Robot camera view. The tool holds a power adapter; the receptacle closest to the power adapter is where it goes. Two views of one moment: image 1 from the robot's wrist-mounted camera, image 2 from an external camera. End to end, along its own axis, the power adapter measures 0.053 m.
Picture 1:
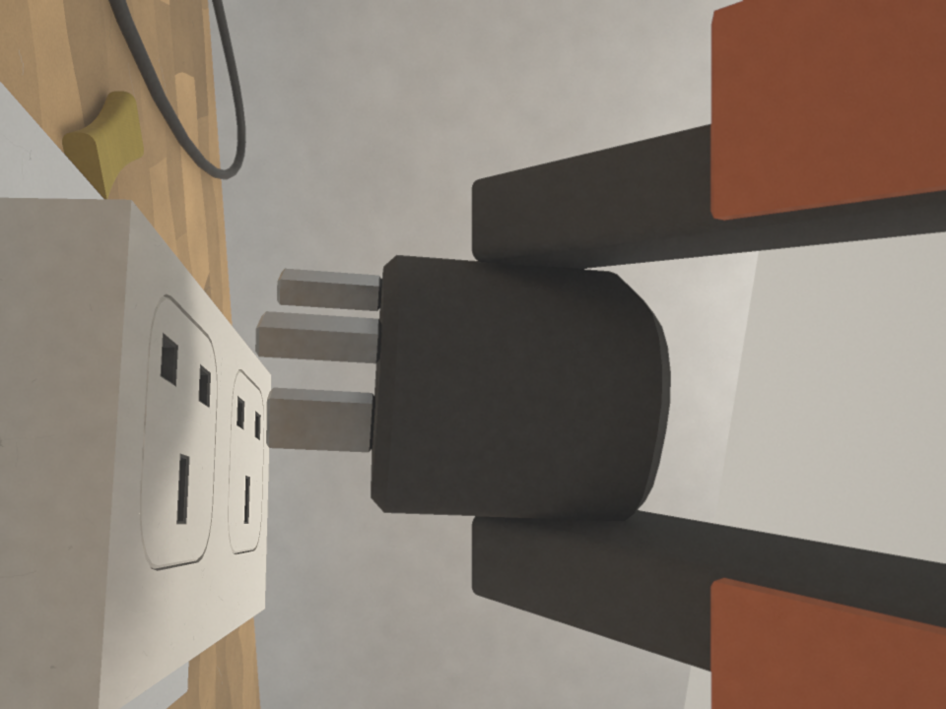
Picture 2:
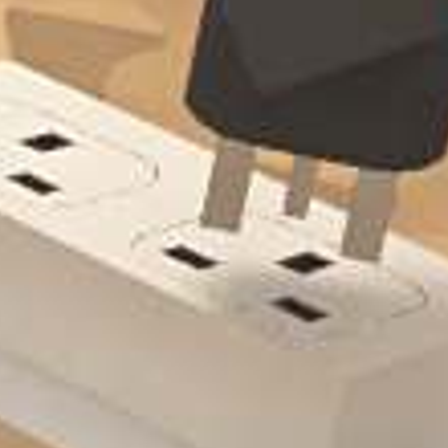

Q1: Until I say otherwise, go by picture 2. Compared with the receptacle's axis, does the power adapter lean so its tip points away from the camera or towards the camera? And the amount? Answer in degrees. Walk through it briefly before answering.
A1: If it were straight, the power adapter would be seen about 69° from end-on
It's seen about 73° from end-on
Its back end leans 73 - 69 = 4° away from the camera, so its tip points towards the camera
So: towards, 4°

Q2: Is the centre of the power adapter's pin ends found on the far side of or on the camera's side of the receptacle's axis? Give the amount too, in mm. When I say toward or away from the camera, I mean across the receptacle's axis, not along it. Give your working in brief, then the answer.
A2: Picture 2: tip at (292, 224), receptacle at (278, 271)
Picture 1: tip at (268, 370), receptacle at (185, 437)
Let g be the gap along the axis, d the offset away from picture 2's camera, and s the offset to the right in picture 2
s ≈ 0.4 mm
In picture 2 it looks 7.7 mm out along the axis: 0.93 g + 0.37 d = 7.7
In picture 1 it looks -9.6 mm across the axis (down is positive): 0.9 d + 0.43 s = -9.6
Solving: g = 12.6 mm, d = -10.9 mm
So: camera's side, 10.9 mm

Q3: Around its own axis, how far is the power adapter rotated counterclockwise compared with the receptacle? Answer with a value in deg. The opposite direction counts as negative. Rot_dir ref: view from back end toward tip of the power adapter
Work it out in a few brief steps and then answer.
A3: Across its tip, its midline runs from (204, 206) to (381, 243)
Matched to the receptacle, that would run from (220, 195) to (365, 255)
So it's rolled about 32° counterclockwise
So: 32
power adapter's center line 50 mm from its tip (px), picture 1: (604, 389)
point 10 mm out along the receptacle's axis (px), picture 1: (255, 437)
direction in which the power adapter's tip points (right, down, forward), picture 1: [-0.99, -0.06, -0.13]
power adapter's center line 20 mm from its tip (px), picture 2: (318, 105)
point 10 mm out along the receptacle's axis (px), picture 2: (291, 215)
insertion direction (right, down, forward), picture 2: [-0.14, 0.90, 0.40]
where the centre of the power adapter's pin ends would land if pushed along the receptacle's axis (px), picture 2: (275, 296)
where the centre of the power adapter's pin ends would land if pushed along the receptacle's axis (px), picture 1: (178, 370)
